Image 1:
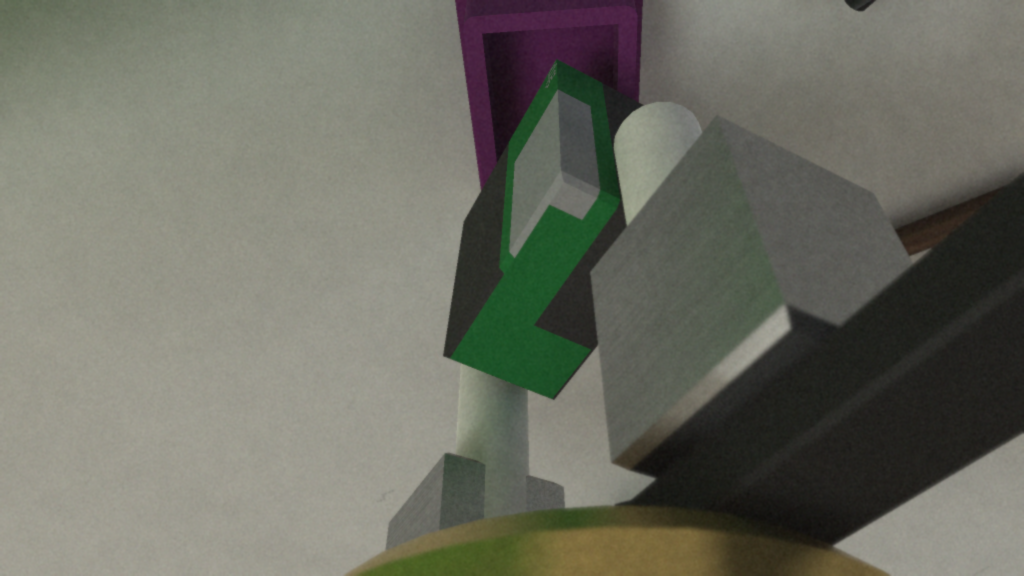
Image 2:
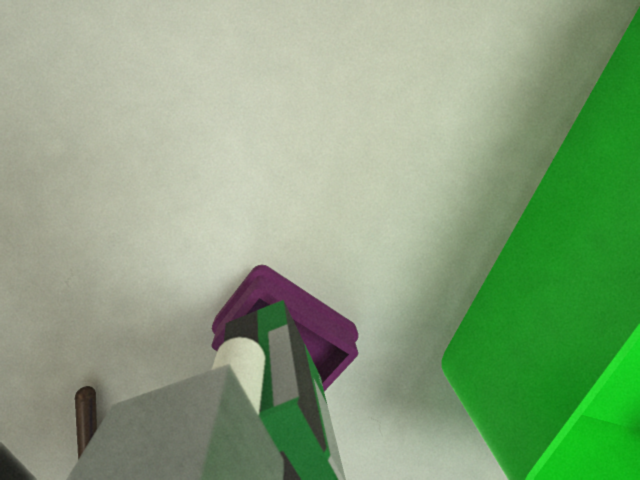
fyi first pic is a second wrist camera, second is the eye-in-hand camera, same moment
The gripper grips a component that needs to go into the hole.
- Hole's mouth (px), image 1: (554, 131)
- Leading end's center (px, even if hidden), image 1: (553, 166)
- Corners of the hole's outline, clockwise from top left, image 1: (482, 33), (618, 23), (615, 212), (503, 218)
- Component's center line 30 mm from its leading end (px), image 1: (556, 265)
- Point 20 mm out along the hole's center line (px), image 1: (557, 200)
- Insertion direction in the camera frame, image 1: [0.02, -0.70, 0.72]
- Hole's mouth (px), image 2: (286, 349)
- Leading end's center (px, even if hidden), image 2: (276, 350)
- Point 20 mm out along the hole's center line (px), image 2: (286, 393)
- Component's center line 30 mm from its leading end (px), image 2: (284, 431)
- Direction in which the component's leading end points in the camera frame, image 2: [-0.18, -0.39, 0.90]
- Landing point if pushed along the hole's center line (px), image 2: (276, 342)
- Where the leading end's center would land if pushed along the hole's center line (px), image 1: (553, 152)
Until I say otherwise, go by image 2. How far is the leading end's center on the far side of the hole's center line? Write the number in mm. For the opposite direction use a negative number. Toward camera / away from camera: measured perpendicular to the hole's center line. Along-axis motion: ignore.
-3.0
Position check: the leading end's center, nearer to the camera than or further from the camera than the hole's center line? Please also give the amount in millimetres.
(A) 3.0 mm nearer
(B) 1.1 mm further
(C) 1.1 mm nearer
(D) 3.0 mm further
A
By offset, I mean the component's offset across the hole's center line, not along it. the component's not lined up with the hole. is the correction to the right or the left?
to the right
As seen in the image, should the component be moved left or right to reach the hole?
Right
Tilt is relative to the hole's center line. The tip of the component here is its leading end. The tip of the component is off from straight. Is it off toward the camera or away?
toward
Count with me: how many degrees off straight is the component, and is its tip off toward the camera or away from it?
4 degrees, toward the camera.
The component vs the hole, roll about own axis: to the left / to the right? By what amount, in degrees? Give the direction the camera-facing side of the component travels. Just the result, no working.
Right, 32°
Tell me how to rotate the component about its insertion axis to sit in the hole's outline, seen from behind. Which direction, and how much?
Counterclockwise, 32 degrees
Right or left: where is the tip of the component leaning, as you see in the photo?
left
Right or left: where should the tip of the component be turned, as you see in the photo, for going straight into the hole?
right
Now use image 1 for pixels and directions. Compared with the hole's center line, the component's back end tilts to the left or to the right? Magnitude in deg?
0°
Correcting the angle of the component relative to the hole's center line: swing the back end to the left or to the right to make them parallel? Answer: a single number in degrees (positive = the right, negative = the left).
0
